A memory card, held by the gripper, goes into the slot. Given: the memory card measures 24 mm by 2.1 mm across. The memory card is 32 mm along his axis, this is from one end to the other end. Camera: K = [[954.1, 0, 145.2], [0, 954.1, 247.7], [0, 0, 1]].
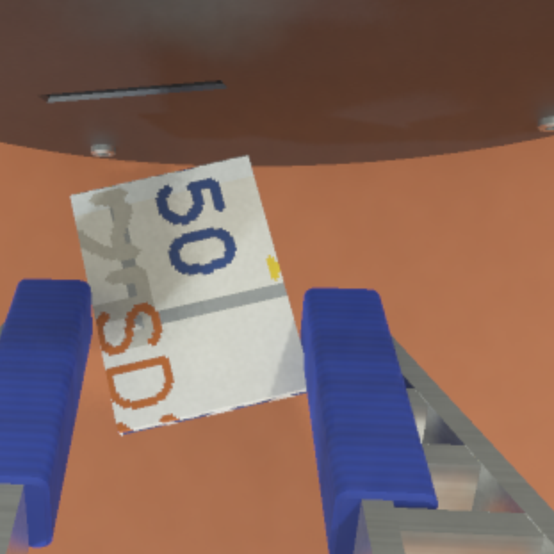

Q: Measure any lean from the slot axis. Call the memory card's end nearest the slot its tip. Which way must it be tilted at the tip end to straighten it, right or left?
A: right
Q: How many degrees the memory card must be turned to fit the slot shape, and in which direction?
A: 15.7° counterclockwise
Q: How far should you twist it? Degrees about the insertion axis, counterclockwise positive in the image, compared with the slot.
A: +15.7
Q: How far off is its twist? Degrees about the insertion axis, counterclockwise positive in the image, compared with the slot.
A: -15.7
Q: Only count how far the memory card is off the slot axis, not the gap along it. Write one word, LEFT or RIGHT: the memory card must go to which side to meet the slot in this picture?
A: LEFT
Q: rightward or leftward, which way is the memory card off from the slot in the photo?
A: rightward
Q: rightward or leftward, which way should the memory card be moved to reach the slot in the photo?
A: leftward
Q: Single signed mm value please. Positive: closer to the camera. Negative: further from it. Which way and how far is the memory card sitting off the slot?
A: -2
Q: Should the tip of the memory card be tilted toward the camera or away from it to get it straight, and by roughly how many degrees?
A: Toward the camera, 13.8°
